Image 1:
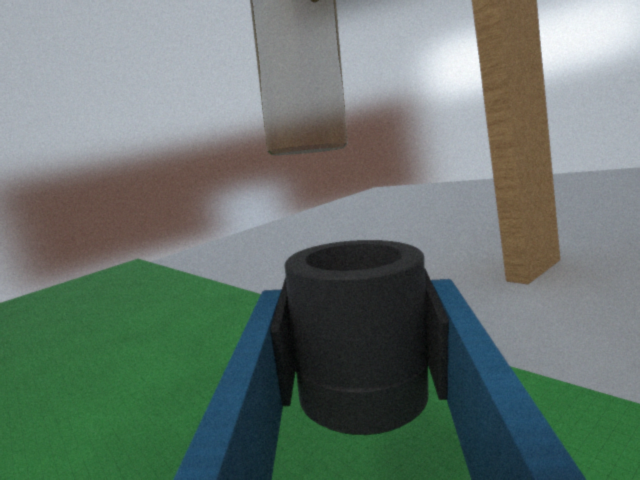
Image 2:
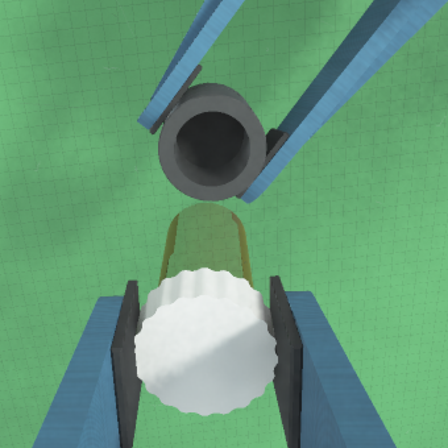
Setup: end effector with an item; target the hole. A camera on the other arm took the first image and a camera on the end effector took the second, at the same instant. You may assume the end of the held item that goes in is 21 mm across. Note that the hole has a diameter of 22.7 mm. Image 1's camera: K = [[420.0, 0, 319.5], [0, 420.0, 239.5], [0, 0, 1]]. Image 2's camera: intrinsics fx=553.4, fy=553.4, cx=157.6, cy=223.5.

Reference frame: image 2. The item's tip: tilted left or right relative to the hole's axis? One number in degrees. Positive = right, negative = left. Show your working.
Tip at [206, 238]
50 mm back along its center line: [204, 349]
If it were straight, that would be at [212, 336]
The difference has a component of 9.0 px left
At about 5.46 px/mm, that's 9.0 / 5.46 = 1.6 mm
Its back end leans asin(1.6 / 50) = 2° that way, so its tip points right
Answer: 2
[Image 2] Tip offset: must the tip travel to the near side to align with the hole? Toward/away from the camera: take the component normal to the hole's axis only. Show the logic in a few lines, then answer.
Image 2: tip at [206, 238], hole at [212, 149]
Image 1: tip at [307, 151], hole at [353, 255]
Let g be the gap along the axis, d the offset away from image 2's camera, and s the offset to the right in image 2
s ≈ -3.9 mm
In image 2 it looks 22.9 mm out along the axis: 0.21 g + 0.98 d + 0.05 s = 22.9
In image 1 it looks 27.8 mm out along the axis: 0.96 g + 0.19 d - 0.18 s = 27.8
Solving: g = 24.6 mm, d = 18.3 mm
Answer: Yes
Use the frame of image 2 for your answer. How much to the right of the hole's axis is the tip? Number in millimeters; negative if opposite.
-3.9
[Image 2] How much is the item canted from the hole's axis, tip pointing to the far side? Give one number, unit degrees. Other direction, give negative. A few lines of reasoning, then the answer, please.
If it were straight, the item would be seen about 21° from end-on
It's seen about 24° from end-on
Its back end leans 24 - 21 = 3° to the far side, so its tip points to the near side
Answer: -3
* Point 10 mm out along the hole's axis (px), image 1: [350, 213]
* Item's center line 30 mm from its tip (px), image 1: [295, 28]
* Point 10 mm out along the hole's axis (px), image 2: [213, 157]
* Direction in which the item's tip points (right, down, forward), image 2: [0.09, -0.39, 0.92]
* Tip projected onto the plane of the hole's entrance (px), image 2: [204, 209]
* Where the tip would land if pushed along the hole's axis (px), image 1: [316, 242]
